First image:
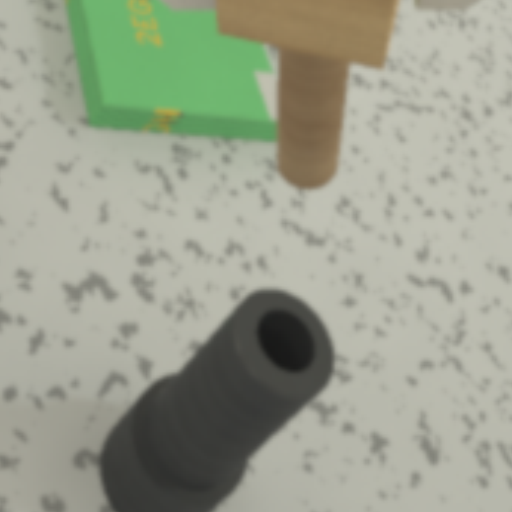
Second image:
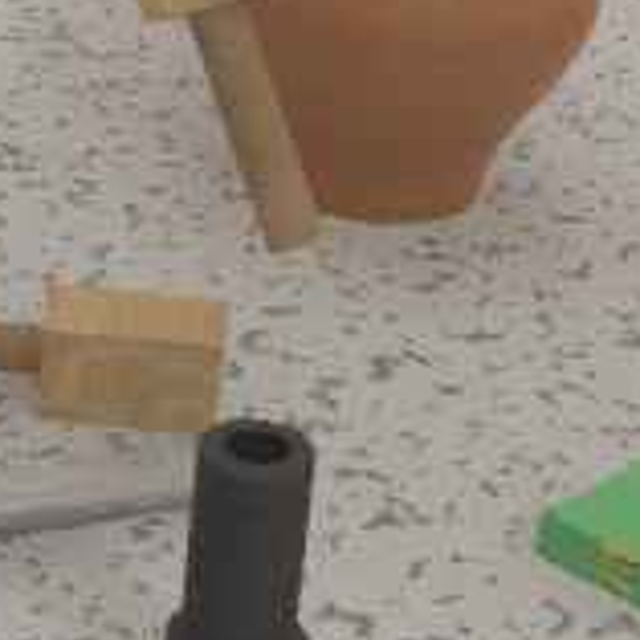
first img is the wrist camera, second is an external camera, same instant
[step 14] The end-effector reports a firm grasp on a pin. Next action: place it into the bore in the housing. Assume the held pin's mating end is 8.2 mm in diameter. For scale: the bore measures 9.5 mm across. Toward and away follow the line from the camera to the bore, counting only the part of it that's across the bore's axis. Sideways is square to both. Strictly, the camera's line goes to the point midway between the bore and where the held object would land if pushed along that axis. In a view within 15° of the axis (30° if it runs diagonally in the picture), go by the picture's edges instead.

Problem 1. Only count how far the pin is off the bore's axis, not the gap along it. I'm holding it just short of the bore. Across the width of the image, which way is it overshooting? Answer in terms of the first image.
To the left.
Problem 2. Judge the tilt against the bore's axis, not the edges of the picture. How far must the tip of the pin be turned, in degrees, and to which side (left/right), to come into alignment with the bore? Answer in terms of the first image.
15 degrees, left
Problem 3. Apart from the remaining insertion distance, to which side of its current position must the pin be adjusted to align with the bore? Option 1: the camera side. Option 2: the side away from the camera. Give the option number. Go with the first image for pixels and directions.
1
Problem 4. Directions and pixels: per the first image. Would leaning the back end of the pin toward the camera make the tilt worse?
Yes
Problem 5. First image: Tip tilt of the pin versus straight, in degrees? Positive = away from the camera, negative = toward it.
+27°
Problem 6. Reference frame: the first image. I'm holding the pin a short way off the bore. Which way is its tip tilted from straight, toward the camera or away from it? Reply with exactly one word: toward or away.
away
